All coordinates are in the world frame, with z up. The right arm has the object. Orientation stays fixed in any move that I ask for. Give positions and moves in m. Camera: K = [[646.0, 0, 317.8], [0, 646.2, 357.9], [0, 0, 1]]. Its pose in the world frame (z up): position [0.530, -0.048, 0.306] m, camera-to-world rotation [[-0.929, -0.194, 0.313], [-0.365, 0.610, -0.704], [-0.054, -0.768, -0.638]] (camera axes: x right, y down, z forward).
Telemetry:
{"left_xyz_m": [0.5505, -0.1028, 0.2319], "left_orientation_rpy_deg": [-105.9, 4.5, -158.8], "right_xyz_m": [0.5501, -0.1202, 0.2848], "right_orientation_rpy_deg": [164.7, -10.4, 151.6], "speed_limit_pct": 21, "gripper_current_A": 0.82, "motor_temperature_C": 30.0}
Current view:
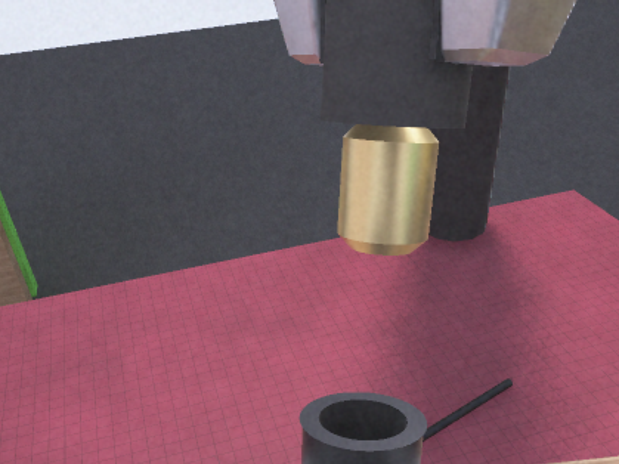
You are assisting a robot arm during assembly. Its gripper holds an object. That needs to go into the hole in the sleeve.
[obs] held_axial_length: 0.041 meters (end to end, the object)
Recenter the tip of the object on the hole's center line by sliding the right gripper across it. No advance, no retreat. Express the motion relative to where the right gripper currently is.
[0.0002, 0.0027, 0.0009]
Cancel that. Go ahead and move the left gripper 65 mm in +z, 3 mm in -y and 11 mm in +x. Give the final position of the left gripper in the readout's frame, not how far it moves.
[0.5615, -0.1058, 0.2969]
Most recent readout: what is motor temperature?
30.0 C
